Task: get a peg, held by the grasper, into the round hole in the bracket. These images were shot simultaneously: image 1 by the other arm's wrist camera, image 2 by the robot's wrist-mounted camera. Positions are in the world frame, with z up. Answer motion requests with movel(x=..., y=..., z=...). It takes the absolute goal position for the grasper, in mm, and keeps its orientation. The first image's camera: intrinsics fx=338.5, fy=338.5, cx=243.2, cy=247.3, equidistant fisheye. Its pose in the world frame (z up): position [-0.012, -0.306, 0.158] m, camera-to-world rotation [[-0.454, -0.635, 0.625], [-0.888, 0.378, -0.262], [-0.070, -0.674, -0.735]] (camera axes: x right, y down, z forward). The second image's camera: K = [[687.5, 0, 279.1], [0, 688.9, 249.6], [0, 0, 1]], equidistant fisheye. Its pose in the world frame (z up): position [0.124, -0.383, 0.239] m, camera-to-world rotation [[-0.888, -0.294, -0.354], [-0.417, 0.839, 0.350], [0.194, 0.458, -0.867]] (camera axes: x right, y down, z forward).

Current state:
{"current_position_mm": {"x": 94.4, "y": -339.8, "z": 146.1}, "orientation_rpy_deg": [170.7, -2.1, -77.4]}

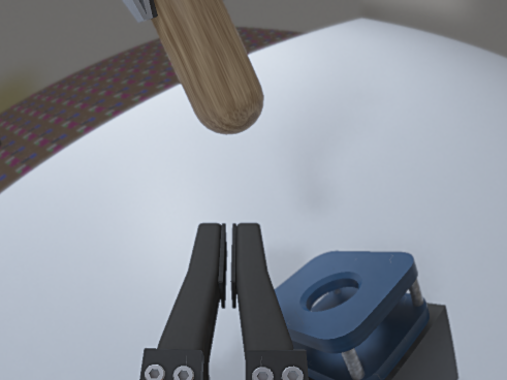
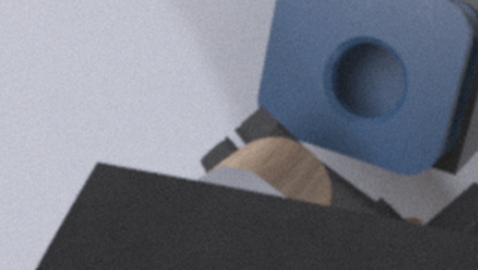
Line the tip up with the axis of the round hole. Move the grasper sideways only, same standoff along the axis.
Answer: movel(x=105.0, y=-348.9, z=139.9)

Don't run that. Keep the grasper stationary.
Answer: movel(x=94.4, y=-339.8, z=146.1)
